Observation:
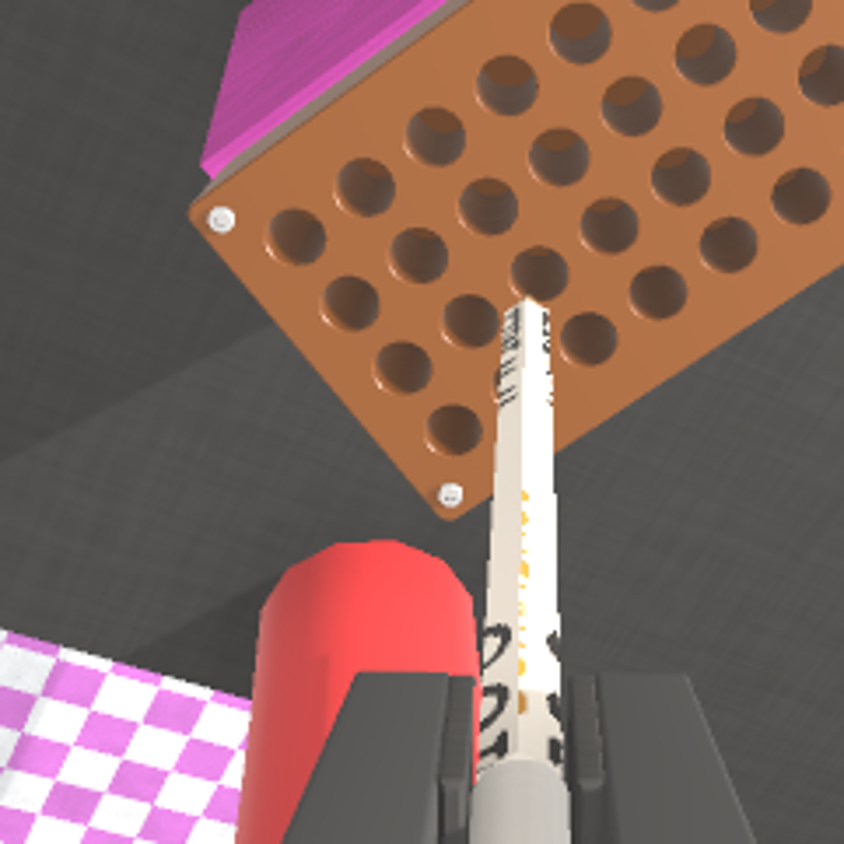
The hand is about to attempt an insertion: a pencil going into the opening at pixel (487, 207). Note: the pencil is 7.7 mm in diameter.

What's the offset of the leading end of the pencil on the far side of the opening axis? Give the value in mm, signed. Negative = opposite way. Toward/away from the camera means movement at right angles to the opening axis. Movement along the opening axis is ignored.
2.2
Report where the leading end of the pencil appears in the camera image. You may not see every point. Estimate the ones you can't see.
(527, 296)
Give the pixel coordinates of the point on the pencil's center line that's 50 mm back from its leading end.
(525, 422)
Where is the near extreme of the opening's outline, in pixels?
(489, 179)
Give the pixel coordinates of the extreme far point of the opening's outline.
(485, 236)
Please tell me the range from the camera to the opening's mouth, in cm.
26.9 cm
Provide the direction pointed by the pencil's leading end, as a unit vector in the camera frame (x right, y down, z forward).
[-0.04, -0.33, 0.94]
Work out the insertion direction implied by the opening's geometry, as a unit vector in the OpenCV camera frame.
[-0.04, -0.33, 0.94]
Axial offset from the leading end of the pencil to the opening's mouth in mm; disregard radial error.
Unclear at this size: roughly 29 to 57 mm. A closer look would settle it.
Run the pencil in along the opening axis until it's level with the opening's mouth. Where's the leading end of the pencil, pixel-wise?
(528, 221)
